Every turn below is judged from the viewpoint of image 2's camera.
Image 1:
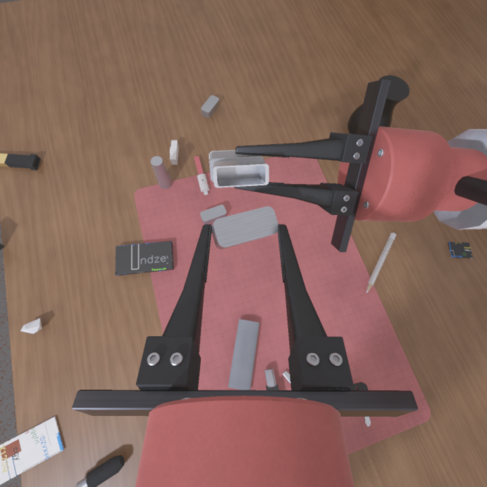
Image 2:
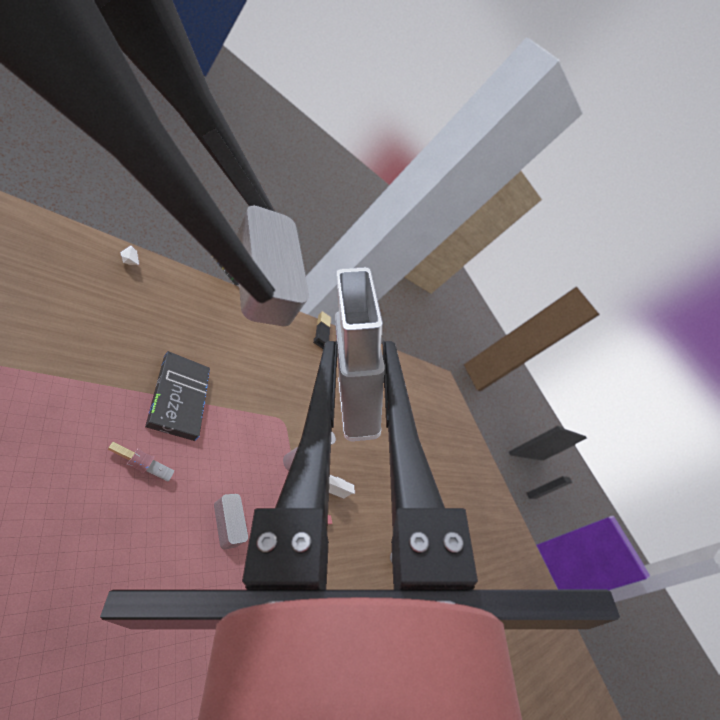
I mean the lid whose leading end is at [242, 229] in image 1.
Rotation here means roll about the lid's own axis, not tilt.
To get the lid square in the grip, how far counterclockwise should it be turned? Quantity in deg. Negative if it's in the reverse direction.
-16.9
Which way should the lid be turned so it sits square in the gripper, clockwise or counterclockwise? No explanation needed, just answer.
clockwise
